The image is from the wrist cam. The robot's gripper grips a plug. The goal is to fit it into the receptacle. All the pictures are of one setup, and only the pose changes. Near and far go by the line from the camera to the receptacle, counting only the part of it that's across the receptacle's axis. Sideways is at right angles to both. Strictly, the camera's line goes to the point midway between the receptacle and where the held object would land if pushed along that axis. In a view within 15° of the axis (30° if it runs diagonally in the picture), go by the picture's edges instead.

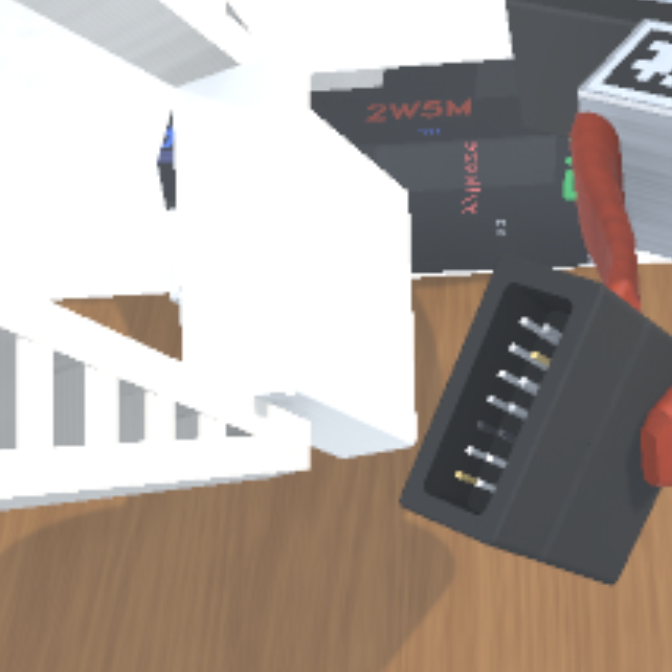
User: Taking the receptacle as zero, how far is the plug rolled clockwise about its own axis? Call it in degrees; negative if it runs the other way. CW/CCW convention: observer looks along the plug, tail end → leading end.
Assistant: -28.2
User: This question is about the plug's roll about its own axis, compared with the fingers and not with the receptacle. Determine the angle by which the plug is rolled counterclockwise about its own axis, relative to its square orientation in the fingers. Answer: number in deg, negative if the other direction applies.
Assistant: +0.3
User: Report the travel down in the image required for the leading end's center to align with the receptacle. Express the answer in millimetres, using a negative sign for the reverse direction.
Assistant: +0.9

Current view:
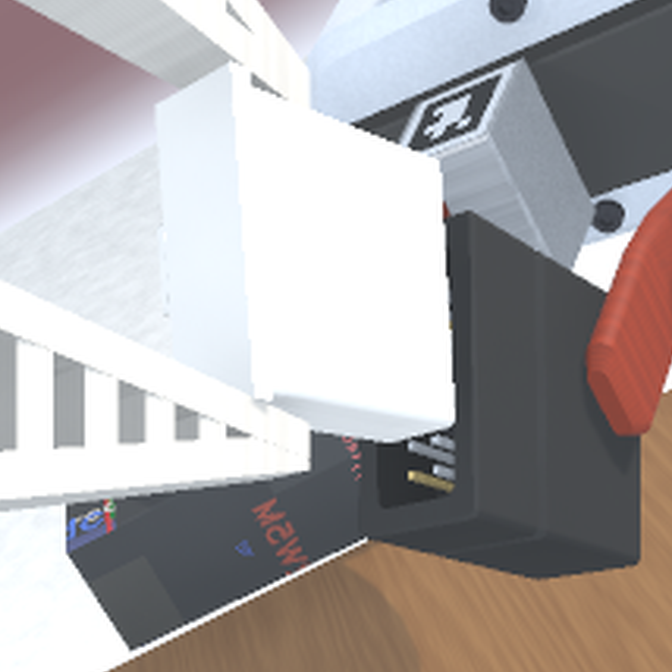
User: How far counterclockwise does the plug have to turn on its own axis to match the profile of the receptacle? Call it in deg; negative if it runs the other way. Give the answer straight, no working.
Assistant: 0.0
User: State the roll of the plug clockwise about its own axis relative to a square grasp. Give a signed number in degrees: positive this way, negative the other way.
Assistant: +0.3
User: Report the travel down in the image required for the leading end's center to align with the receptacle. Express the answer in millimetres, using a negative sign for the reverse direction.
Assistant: +6.1
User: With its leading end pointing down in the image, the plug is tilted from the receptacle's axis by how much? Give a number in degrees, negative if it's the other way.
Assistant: -6.0

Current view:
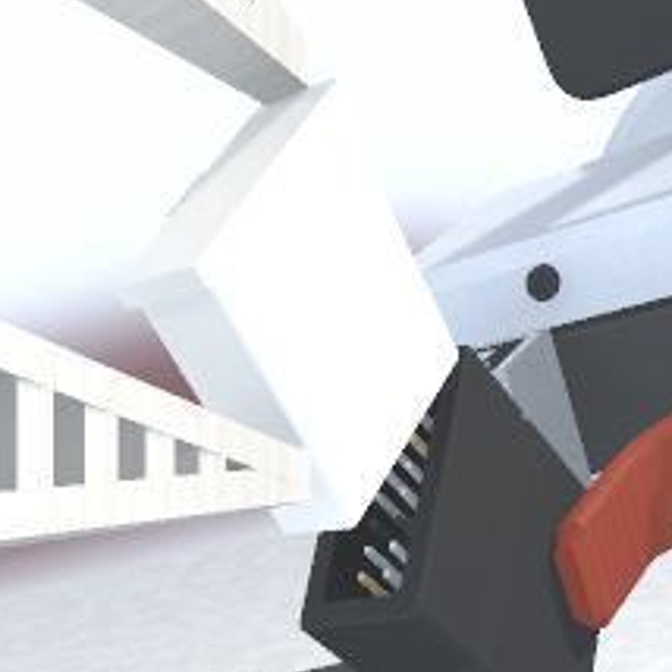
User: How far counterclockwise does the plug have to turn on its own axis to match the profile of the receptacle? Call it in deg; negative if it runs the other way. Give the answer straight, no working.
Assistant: +5.3
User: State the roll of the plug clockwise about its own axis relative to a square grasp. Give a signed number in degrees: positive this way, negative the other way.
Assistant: +5.8
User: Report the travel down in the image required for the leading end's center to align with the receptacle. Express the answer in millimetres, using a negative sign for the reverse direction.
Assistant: +2.2
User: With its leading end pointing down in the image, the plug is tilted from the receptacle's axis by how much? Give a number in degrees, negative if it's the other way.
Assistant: +13.9

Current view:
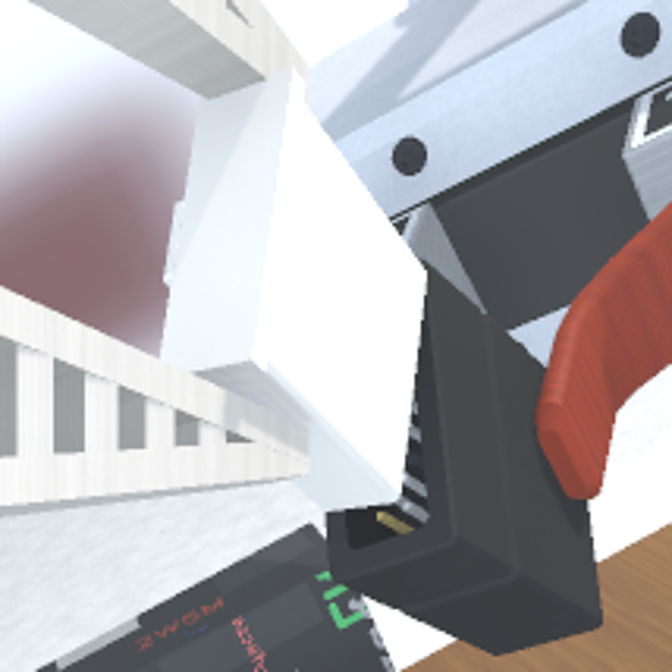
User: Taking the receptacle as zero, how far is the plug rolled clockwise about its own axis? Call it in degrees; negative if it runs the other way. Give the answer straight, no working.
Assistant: +9.7
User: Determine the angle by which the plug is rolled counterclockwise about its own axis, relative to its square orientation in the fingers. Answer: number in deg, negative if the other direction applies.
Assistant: -0.9
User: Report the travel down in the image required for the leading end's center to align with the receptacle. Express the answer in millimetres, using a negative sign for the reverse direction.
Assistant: +2.1
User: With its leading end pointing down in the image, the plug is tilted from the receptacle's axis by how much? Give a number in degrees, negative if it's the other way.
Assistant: +8.5

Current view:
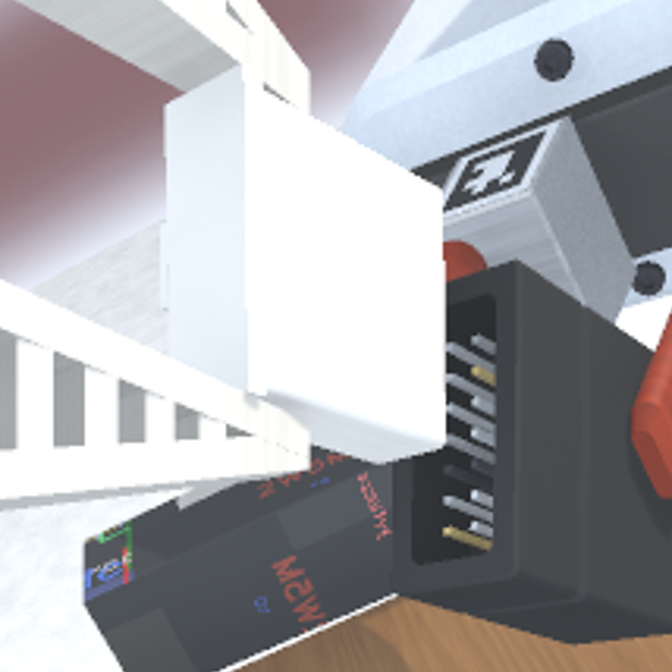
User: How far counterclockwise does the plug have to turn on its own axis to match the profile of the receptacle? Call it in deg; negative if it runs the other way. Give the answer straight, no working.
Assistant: 0.0
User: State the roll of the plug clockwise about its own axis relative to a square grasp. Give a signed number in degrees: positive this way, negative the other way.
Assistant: 0.0
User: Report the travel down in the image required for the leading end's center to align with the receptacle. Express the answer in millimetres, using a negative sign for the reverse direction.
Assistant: +6.4
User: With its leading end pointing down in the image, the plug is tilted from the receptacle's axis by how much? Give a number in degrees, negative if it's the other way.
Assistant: -3.3

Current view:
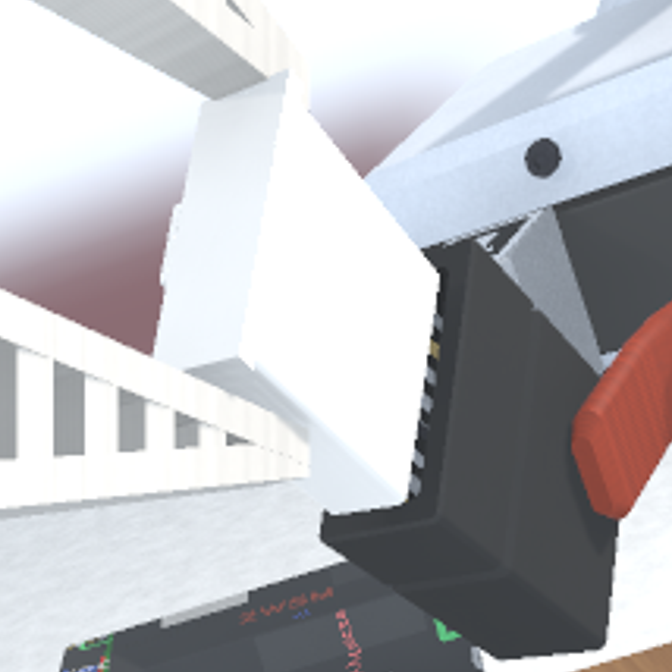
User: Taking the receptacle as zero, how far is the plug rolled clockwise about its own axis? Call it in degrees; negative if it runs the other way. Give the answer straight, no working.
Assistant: 0.0
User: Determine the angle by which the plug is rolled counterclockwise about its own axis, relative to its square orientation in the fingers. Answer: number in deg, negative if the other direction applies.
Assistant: -0.9
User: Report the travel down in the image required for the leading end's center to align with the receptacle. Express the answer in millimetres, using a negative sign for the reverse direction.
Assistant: -0.9
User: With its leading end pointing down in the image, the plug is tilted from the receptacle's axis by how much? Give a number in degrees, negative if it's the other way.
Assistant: +3.6

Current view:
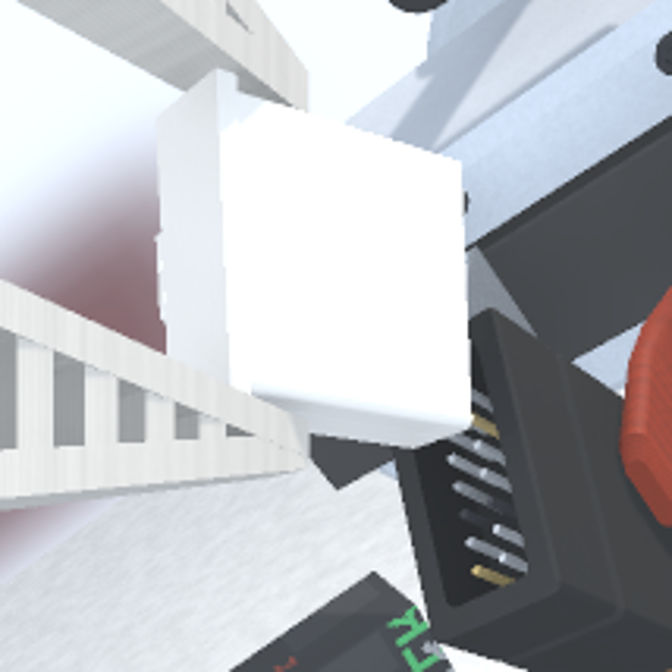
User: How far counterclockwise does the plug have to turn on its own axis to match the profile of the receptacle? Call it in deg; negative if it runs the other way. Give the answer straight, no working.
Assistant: +15.6
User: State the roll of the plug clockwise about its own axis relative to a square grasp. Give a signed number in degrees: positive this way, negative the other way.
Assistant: 0.0
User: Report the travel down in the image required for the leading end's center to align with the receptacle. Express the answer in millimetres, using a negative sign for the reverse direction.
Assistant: +11.7
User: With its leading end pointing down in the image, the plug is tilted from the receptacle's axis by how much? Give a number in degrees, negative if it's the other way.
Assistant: -13.4

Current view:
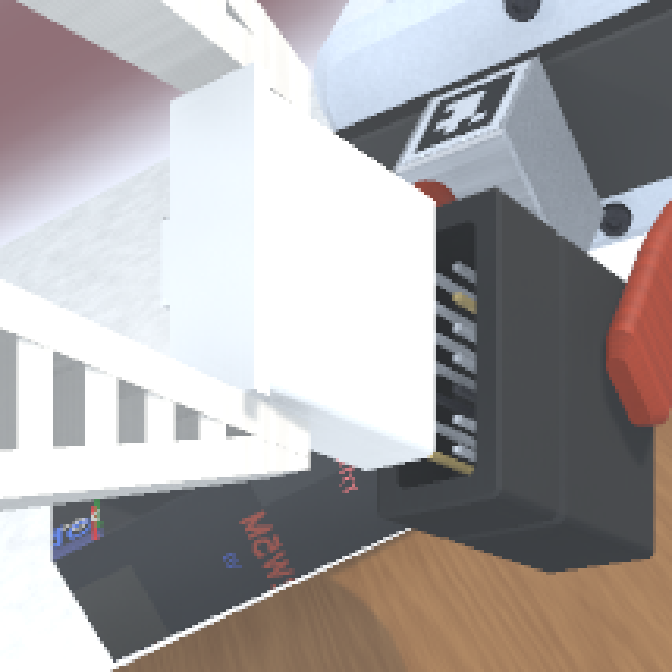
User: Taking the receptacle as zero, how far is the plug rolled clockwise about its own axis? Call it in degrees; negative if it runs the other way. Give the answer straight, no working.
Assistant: 0.0
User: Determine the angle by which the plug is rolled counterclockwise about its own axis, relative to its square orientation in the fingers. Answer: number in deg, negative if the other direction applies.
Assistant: 0.0
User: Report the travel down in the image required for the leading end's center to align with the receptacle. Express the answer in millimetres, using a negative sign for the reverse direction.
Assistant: 0.0
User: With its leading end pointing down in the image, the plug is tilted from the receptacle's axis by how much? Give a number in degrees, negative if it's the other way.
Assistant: 0.0
